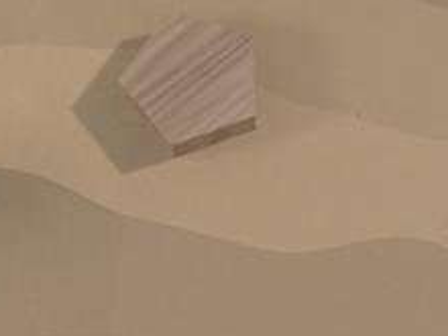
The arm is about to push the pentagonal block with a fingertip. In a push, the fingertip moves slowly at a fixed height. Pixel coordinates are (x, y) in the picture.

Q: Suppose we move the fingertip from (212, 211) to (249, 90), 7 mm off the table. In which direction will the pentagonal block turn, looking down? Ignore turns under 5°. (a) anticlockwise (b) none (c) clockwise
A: a
